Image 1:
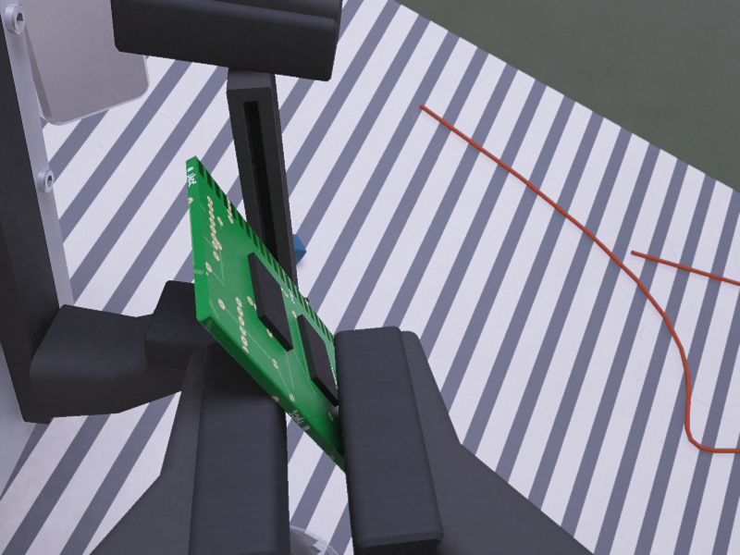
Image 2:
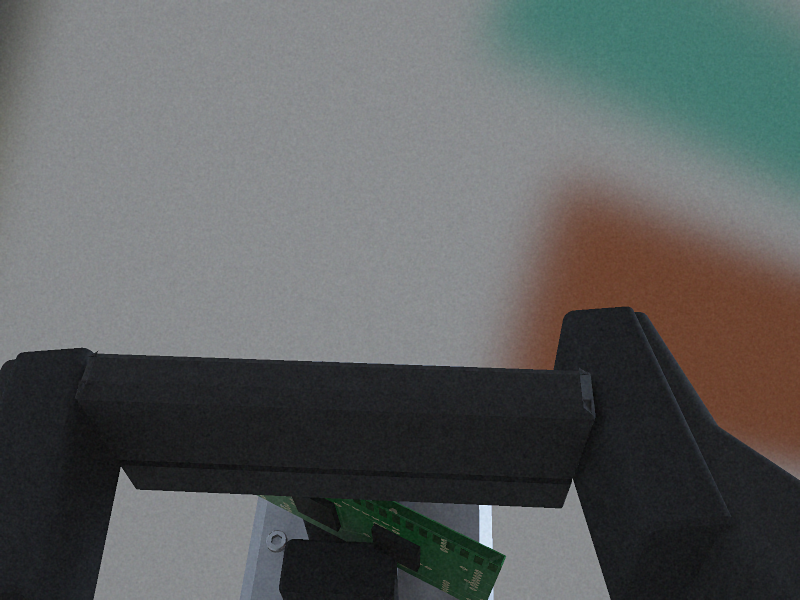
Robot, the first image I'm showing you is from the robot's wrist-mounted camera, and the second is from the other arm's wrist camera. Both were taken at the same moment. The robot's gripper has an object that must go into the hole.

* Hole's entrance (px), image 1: [270, 251]
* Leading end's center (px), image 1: [282, 276]
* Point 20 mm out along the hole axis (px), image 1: [271, 341]
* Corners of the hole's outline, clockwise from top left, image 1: [243, 104], [257, 103], [291, 360], [280, 361]
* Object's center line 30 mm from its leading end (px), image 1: [315, 427]
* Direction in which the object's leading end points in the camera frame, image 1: [-0.23, -0.63, 0.74]
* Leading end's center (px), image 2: [329, 475]
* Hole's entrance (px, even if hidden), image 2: [348, 477]
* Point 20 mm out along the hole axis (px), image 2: [357, 535]
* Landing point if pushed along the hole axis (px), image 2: [327, 465]
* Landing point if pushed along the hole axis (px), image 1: [282, 265]
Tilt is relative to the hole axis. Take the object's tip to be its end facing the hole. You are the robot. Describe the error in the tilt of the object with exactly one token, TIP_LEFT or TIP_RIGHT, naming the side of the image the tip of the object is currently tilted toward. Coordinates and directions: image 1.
TIP_LEFT
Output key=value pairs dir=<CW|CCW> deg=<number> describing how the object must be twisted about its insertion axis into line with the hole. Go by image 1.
dir=CW deg=23
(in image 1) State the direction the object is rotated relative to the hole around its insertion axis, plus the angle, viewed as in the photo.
counterclockwise, 23°
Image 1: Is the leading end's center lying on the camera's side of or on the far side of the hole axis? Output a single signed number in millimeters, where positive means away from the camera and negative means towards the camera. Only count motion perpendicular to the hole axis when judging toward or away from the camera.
2.8
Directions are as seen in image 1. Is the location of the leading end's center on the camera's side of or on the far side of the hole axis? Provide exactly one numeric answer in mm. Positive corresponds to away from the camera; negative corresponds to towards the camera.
2.8
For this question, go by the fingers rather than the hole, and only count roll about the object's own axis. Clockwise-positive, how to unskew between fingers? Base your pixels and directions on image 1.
+23°
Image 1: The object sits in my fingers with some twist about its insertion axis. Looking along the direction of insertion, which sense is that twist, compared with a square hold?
Counterclockwise
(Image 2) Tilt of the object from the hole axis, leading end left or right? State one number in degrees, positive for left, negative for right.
1
